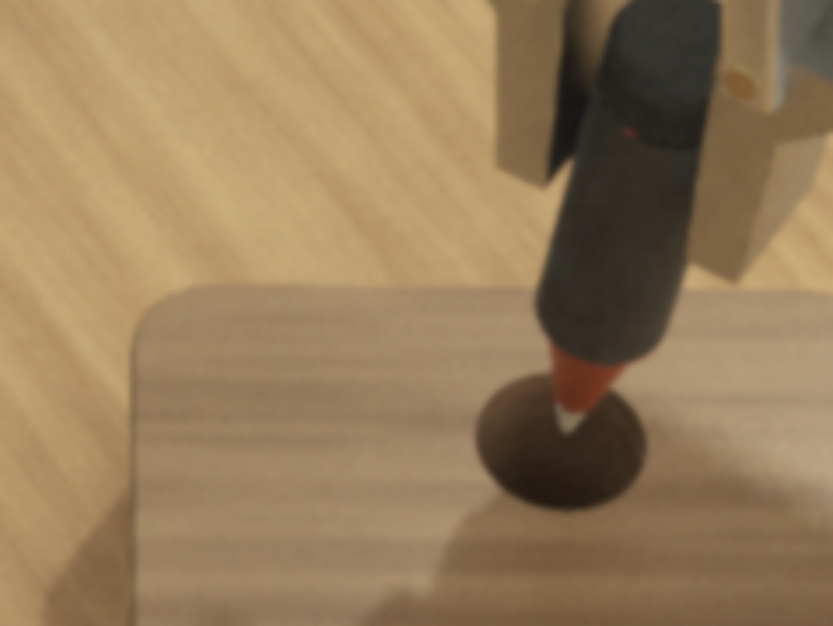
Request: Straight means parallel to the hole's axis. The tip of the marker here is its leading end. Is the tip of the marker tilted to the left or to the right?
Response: The tip is tilted to the left.
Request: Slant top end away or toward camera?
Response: away
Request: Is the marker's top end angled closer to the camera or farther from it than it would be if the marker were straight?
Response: It's angled closer to the camera.
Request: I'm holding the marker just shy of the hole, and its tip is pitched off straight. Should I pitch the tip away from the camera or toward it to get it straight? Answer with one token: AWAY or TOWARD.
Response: TOWARD
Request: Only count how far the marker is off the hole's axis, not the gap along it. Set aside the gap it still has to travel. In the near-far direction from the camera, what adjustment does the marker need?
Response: Move it nearer the camera.
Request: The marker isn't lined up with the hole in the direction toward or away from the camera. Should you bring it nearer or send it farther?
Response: Nearer
